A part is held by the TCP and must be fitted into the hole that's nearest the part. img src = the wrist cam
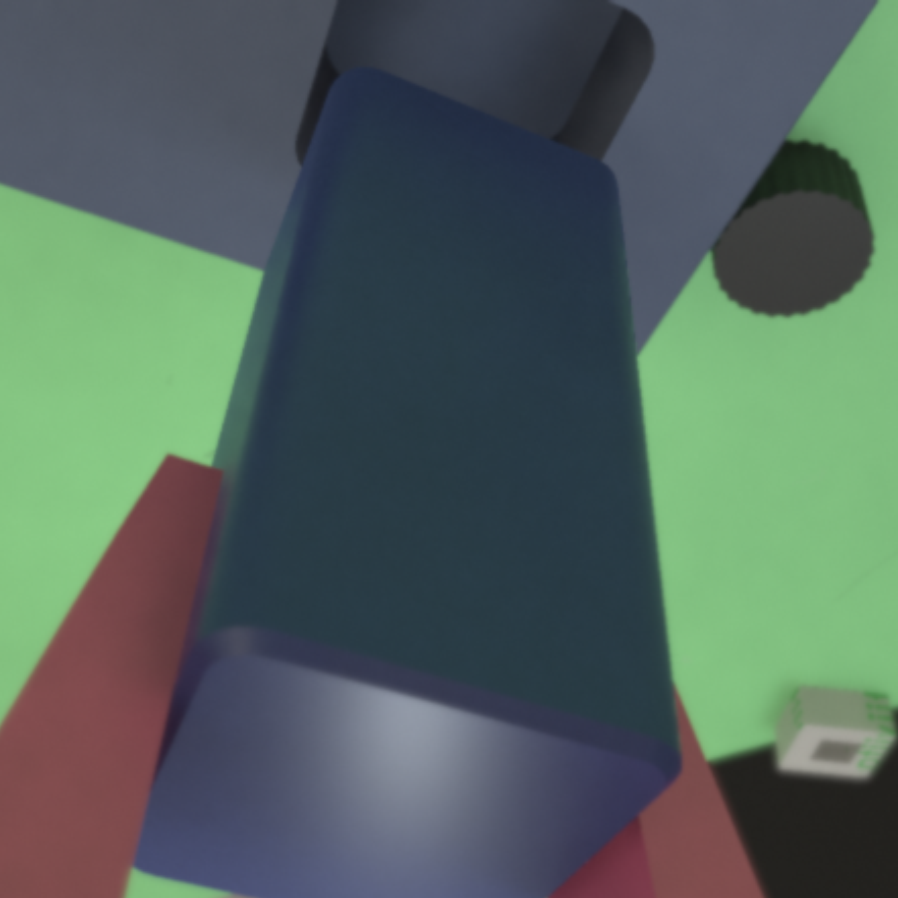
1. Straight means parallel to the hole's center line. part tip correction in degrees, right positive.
2

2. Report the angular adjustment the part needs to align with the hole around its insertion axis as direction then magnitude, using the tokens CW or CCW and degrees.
CCW 2

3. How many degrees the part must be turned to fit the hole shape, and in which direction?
2° counterclockwise

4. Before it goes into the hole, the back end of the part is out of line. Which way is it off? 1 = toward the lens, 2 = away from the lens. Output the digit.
1

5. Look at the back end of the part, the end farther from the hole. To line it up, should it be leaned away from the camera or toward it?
Away

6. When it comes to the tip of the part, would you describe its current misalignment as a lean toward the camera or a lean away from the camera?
Away

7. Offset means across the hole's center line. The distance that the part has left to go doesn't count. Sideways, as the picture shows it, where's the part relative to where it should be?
Too far left

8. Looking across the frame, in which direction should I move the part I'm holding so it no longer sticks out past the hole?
To the right.

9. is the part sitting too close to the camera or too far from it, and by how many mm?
too far from the camera, 4.1 mm

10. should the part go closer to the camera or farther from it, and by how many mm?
closer to the camera, 4.1 mm
